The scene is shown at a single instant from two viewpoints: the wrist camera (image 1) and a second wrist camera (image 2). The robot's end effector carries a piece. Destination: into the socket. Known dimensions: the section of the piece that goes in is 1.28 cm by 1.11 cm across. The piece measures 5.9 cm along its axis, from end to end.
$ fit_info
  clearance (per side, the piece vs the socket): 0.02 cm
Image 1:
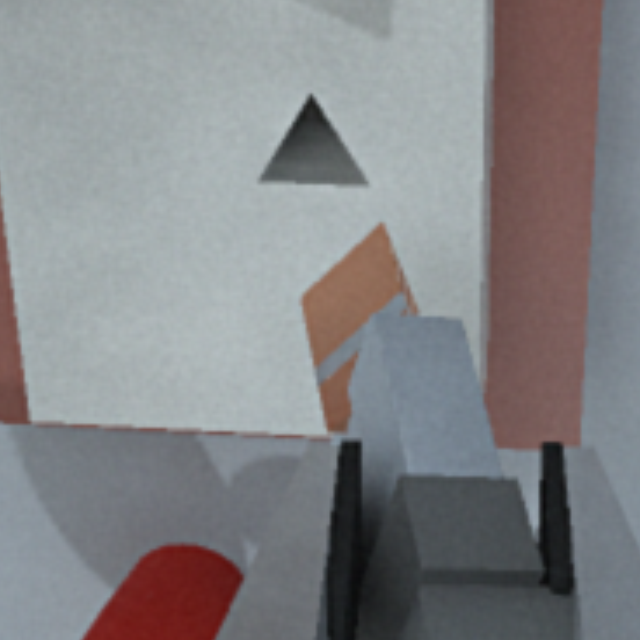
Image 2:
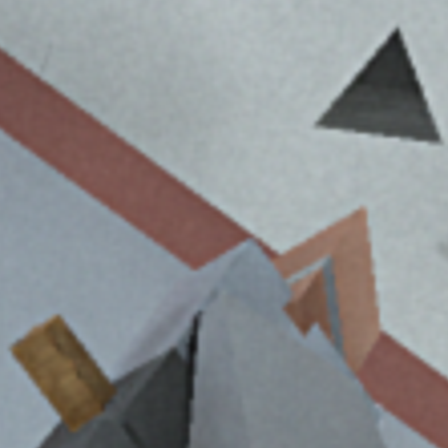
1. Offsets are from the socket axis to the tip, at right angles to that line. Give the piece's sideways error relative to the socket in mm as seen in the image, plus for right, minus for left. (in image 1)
+9 mm

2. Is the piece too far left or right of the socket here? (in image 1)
right

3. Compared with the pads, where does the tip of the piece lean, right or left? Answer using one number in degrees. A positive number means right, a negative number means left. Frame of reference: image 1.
-11.4

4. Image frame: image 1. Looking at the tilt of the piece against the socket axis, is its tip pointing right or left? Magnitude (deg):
Left, 18.4 deg

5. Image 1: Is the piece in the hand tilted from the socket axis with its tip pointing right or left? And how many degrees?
Left, 18.4 deg

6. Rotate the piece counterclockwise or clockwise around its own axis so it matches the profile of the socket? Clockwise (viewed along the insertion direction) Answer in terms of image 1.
Counterclockwise

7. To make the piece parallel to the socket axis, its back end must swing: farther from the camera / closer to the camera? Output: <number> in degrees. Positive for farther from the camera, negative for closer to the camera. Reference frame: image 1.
-8.4
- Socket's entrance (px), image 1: (313, 154)
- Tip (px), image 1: (366, 273)
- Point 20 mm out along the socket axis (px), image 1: (287, 234)
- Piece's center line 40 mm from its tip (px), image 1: (437, 566)
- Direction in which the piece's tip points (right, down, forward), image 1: [-0.19, -0.69, 0.70]
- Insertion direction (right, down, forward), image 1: [0.08, -0.53, 0.85]
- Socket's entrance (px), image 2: (384, 99)
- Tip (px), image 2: (336, 265)
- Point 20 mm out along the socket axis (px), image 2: (399, 164)
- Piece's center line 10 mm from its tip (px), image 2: (303, 313)
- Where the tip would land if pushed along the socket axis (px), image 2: (323, 166)
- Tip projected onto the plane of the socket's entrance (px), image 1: (393, 159)
